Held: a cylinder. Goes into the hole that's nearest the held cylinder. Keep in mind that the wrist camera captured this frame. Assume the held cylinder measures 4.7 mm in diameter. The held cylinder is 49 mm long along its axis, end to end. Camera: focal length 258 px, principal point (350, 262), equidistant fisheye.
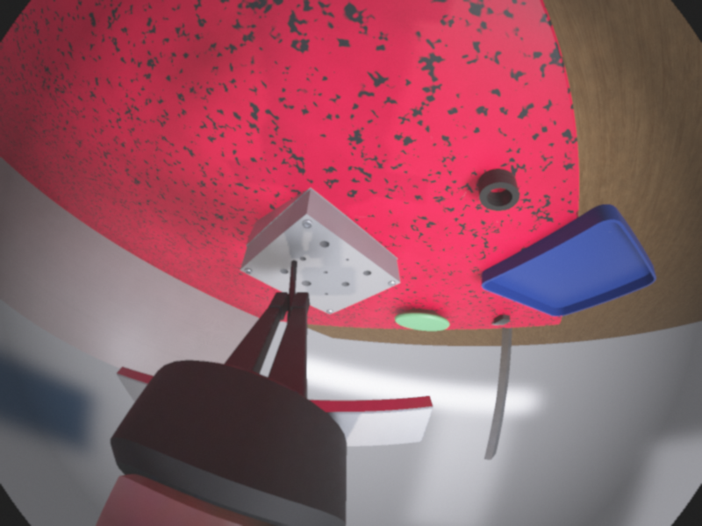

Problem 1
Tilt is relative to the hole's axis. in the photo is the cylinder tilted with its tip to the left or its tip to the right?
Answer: left
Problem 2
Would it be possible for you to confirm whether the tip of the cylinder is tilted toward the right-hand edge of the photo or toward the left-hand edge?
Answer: It is tilted toward the left-hand edge.
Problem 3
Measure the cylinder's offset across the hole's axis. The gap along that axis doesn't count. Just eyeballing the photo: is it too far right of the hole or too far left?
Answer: It's too far left.
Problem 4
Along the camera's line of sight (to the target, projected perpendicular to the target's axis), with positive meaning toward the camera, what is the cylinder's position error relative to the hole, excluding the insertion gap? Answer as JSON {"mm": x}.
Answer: {"mm": 6}
